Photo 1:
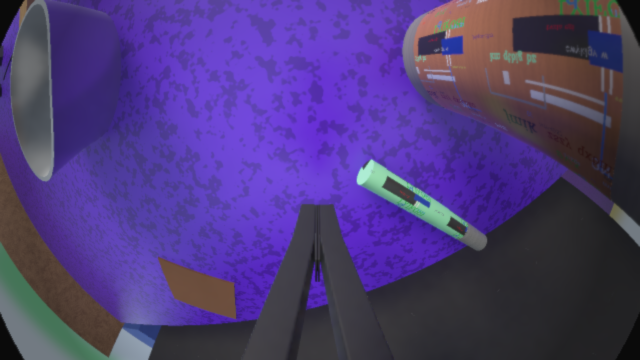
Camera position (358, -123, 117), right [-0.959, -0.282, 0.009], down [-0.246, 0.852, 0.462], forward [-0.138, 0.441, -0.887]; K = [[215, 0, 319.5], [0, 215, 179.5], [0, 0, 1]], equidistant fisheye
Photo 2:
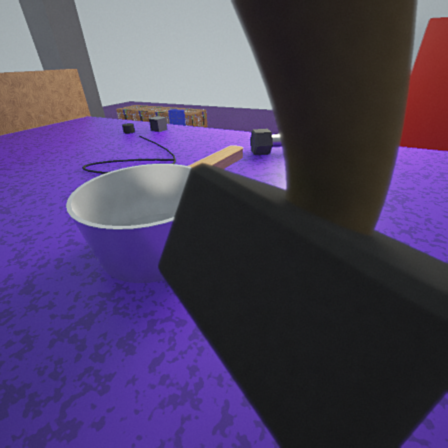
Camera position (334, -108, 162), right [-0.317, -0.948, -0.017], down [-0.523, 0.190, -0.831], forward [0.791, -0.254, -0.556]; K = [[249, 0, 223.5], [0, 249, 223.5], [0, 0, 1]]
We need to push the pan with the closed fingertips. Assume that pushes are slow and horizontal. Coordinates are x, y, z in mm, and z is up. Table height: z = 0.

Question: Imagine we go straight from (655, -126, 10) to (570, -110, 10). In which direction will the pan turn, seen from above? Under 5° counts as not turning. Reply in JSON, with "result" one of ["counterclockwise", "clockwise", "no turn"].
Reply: {"result": "no turn"}
